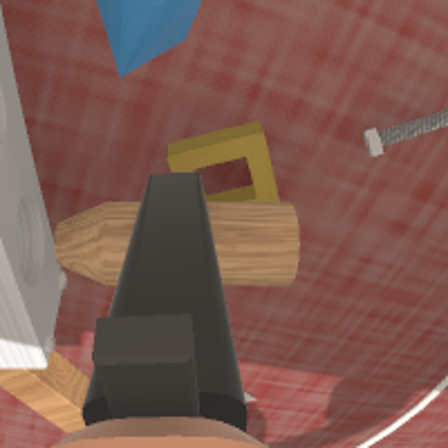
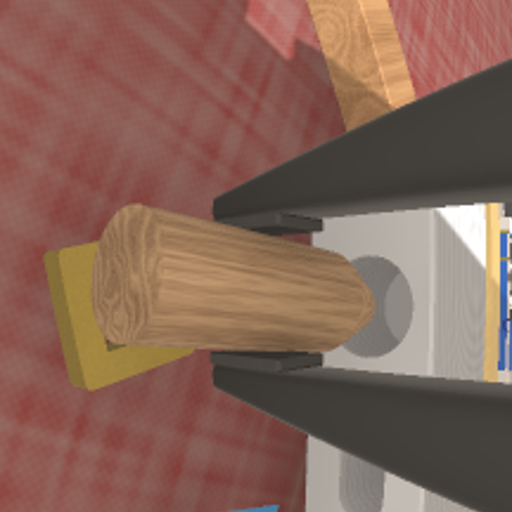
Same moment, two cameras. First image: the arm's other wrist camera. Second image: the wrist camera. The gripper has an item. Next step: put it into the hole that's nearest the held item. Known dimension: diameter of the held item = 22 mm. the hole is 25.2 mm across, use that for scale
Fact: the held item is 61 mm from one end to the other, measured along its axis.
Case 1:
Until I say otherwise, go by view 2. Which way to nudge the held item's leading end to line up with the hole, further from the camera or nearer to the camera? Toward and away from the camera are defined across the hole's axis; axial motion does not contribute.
Further

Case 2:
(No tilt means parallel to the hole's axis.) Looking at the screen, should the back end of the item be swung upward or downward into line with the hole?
downward

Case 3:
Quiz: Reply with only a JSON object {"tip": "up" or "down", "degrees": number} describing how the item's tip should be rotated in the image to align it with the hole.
{"tip": "up", "degrees": 4}
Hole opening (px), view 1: [30, 240]
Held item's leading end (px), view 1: [58, 243]
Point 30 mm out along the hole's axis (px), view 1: [142, 235]
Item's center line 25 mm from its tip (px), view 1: [153, 243]
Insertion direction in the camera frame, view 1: [-1.00, 0.04, 0.02]
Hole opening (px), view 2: [368, 306]
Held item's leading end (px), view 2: [355, 306]
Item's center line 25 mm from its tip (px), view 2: [281, 296]
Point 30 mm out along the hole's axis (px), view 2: [286, 305]
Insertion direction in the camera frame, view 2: [0.69, 0.03, 0.72]
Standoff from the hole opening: 0.008 m
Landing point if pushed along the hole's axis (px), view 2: [374, 306]
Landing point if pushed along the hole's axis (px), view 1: [29, 244]
